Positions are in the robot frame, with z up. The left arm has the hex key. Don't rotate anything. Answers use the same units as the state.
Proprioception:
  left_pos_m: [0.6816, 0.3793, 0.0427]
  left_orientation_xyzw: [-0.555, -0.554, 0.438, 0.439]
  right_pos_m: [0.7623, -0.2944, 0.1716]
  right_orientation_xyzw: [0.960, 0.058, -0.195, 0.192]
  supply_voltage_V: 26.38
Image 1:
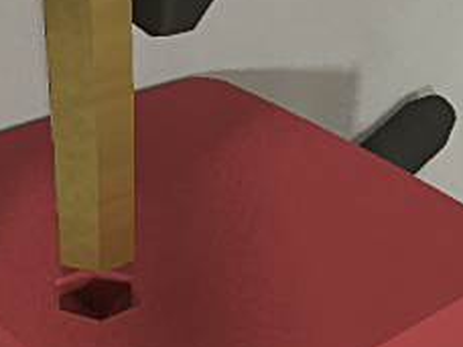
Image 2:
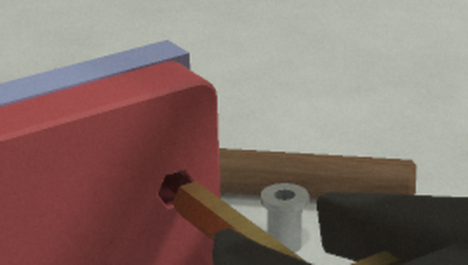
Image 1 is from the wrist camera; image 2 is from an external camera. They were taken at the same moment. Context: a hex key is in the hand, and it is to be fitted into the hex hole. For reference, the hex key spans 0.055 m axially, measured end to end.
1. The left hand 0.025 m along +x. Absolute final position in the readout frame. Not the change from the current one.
[0.7066, 0.3793, 0.0427]
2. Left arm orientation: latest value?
[-0.555, -0.554, 0.438, 0.439]
